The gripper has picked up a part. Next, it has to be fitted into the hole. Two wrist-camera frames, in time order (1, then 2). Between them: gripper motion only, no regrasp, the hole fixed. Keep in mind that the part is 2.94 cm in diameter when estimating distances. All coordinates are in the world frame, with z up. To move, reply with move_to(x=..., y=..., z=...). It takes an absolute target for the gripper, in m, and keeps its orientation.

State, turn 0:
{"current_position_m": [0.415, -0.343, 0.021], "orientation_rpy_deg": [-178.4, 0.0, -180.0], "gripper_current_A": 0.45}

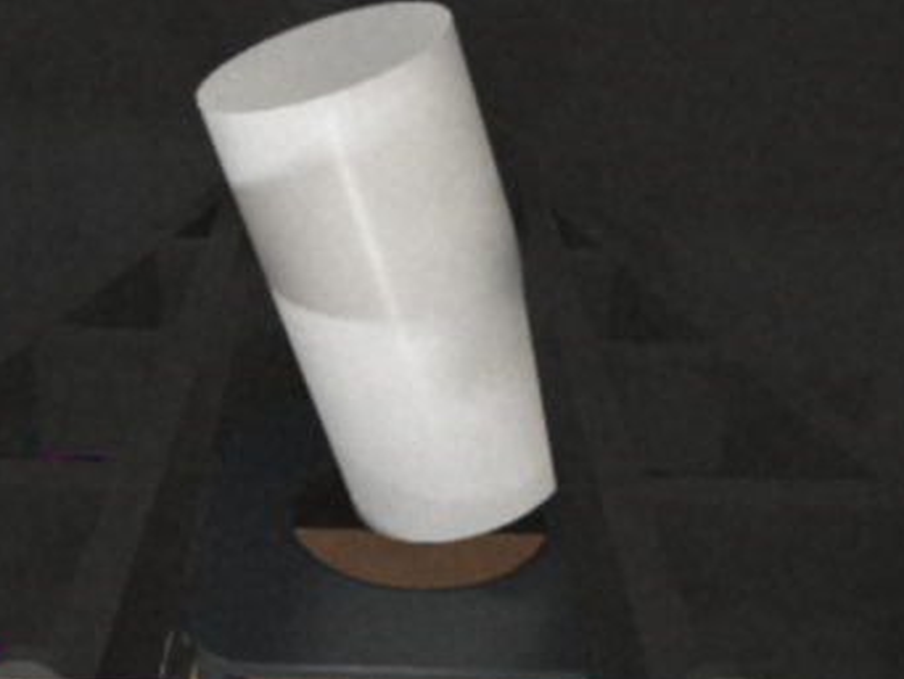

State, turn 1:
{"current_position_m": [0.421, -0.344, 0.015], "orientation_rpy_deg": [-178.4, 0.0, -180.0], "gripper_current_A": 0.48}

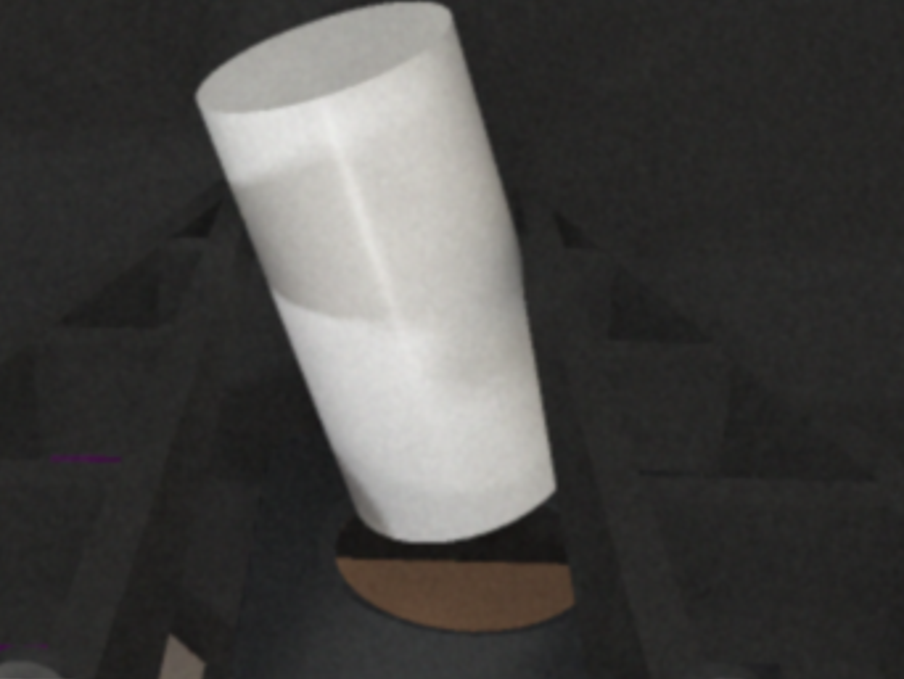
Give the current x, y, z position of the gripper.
[0.421, -0.344, 0.015]
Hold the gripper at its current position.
move_to(x=0.421, y=-0.344, z=0.015)
